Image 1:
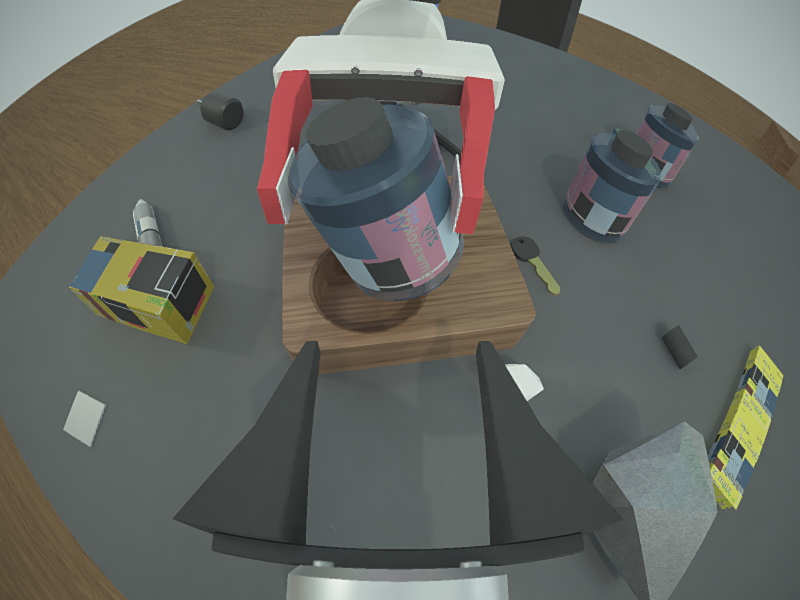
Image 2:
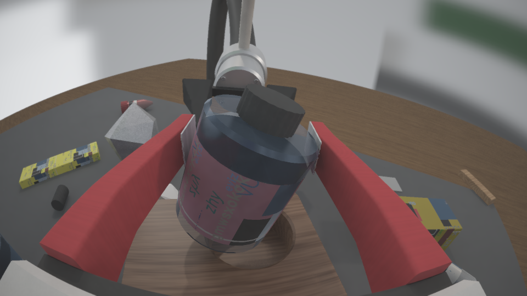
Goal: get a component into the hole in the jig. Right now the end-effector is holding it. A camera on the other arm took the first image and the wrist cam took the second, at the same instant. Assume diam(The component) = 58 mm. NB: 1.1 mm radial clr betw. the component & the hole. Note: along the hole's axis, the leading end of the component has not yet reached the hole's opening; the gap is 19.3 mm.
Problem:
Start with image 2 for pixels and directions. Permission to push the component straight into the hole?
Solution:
Not yet. Tilt the component's back end 19 degrees left, pivoting on its bottom. Shift the component 18.4 mm right and 3.3 mm away from the camera. Then push it straight in.
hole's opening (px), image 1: (368, 279)
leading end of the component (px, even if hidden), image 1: (405, 251)
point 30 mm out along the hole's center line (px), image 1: (367, 242)
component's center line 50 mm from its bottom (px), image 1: (370, 177)
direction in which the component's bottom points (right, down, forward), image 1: [0.29, 0.49, 0.82]
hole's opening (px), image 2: (250, 230)
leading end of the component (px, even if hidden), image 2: (221, 214)
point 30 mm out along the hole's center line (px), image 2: (252, 199)
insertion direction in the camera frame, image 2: [-0.08, 0.86, 0.50]
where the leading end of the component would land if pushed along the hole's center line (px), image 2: (223, 233)
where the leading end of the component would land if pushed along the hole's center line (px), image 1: (403, 274)
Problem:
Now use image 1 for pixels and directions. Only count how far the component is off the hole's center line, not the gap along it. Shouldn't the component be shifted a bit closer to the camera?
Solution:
Yes
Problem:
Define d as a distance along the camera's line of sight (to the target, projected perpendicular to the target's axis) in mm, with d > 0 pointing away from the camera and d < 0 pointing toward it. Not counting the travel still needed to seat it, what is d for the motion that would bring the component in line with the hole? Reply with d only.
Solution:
-3.8
